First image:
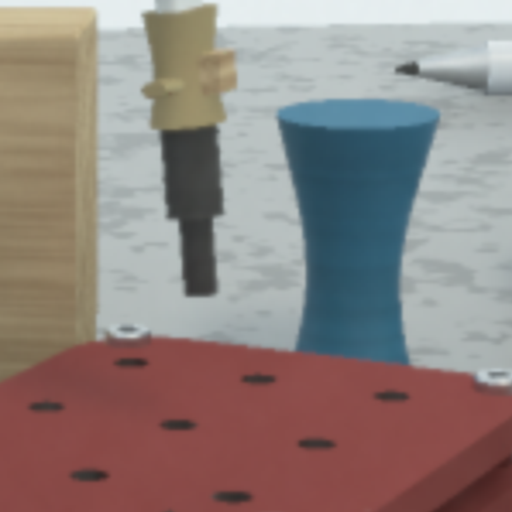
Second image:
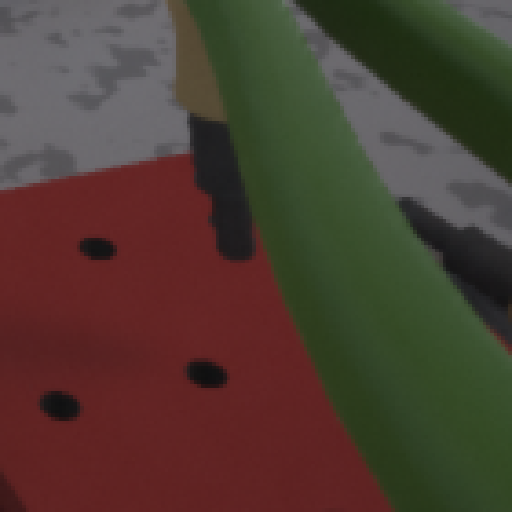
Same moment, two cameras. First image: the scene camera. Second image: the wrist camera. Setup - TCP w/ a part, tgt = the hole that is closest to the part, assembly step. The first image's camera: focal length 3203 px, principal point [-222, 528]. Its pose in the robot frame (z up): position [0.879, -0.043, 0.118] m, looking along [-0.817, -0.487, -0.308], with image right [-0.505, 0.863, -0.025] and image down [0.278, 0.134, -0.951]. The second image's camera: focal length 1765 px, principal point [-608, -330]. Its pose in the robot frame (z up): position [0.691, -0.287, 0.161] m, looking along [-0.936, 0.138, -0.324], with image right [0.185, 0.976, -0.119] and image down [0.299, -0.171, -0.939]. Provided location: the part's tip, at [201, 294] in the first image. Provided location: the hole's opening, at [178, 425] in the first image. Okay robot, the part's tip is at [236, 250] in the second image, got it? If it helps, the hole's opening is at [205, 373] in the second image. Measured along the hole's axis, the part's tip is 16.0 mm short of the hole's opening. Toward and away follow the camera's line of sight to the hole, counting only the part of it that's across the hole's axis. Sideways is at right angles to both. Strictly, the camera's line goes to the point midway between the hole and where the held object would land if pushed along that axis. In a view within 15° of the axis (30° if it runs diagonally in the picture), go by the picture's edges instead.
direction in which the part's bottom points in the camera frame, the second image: [0.24, 0.92, 0.30]
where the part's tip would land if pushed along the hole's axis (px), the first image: [199, 428]
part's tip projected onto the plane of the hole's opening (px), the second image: [231, 370]
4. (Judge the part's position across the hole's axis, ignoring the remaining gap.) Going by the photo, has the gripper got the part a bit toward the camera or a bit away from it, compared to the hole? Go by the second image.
A bit away from the camera, 1.3 mm.
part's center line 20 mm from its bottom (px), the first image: [188, 121]
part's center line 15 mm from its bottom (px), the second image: [223, 132]
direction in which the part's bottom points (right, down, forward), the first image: [0.10, 0.97, 0.22]
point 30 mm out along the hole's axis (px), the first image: [181, 172]
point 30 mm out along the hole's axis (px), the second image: [214, 143]
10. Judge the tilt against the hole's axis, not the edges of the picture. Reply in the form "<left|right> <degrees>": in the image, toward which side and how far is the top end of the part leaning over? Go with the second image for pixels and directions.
left 7
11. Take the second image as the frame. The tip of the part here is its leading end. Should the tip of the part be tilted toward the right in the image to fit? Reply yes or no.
no
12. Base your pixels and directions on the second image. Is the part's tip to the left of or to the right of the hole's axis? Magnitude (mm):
2.5 mm right
